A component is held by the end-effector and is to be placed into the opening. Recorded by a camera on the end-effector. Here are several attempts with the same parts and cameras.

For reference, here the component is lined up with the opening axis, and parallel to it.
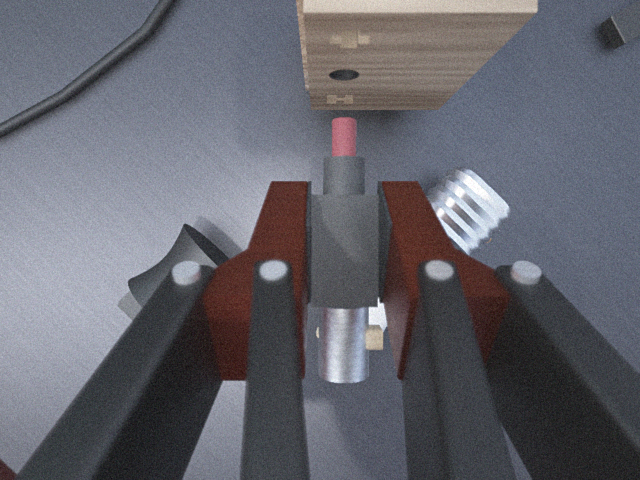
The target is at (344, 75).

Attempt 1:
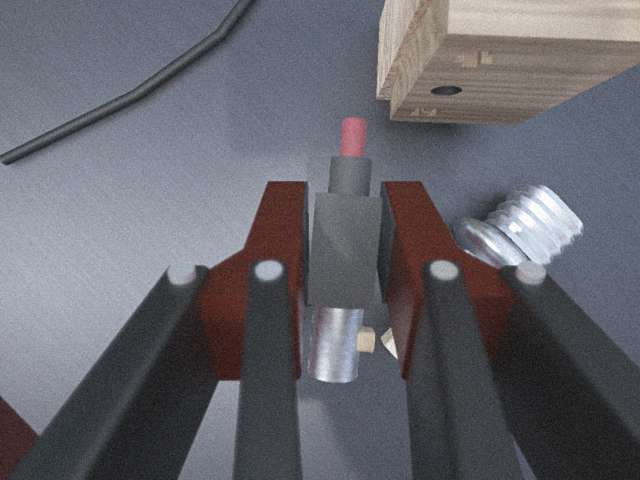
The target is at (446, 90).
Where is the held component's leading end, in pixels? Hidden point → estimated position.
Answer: (355, 120)
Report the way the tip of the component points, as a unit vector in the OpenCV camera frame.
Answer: [0.09, -1.00, -0.04]

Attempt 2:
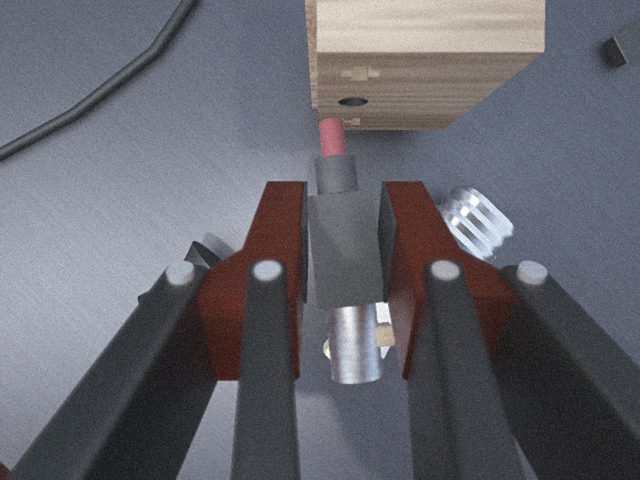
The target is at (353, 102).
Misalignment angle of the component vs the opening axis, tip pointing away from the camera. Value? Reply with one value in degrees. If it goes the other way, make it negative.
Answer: 4
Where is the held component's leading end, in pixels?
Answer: (330, 121)
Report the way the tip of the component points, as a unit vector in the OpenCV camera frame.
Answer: [-0.10, -0.99, 0.03]

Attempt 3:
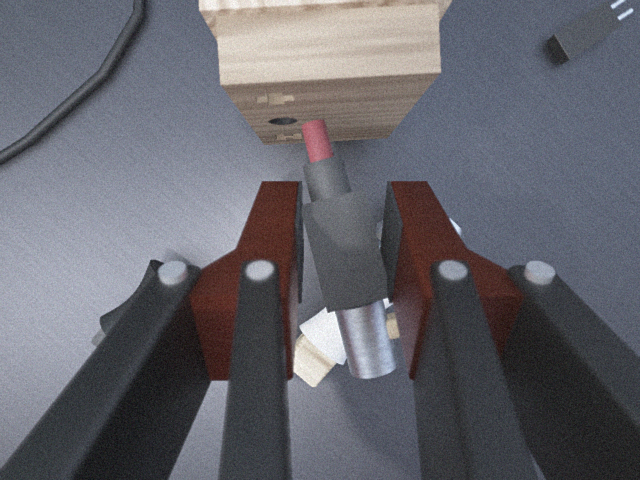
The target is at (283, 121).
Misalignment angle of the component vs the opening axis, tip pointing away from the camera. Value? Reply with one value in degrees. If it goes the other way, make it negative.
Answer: -2
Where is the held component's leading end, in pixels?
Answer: (313, 123)
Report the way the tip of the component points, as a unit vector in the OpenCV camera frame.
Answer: [-0.25, -0.97, -0.08]

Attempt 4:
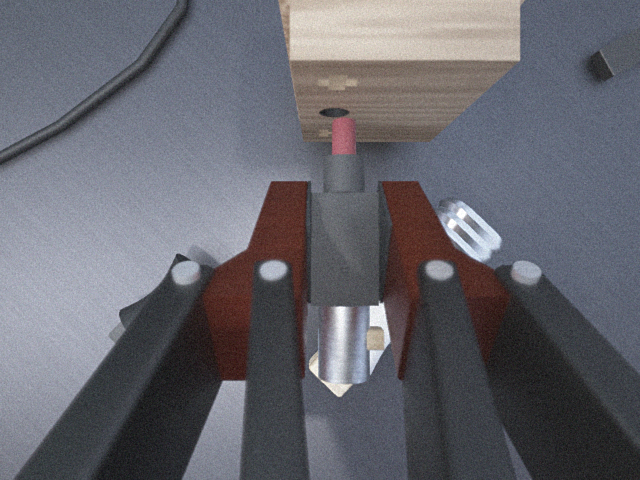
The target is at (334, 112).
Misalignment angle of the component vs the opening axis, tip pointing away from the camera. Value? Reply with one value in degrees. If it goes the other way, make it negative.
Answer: 3
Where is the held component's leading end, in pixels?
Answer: (344, 121)
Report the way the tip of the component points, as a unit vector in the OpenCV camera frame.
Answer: [0.00, -1.00, 0.05]

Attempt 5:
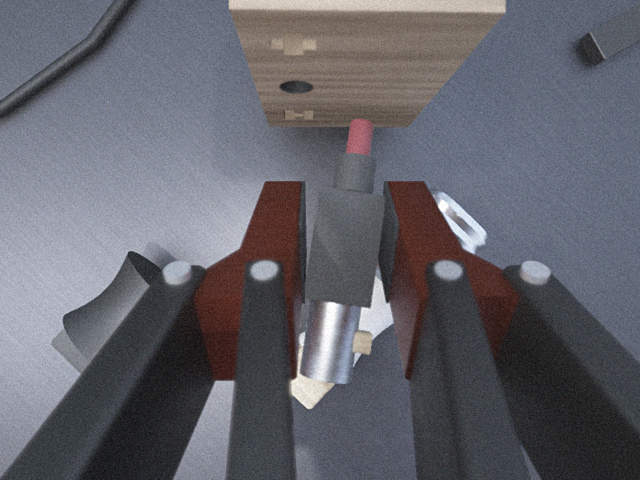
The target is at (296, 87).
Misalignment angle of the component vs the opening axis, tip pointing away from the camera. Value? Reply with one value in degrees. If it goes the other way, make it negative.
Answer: 5
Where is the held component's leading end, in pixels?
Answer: (362, 123)
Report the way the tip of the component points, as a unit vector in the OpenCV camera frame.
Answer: [0.15, -0.98, 0.10]

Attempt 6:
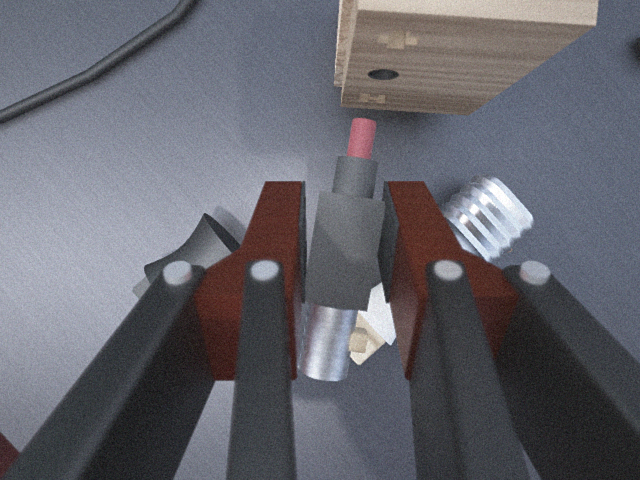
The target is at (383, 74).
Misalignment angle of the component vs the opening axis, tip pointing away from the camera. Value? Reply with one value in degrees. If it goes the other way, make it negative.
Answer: 0
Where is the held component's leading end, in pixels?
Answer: (364, 121)
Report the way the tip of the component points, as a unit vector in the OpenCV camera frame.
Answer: [0.16, -0.98, -0.06]
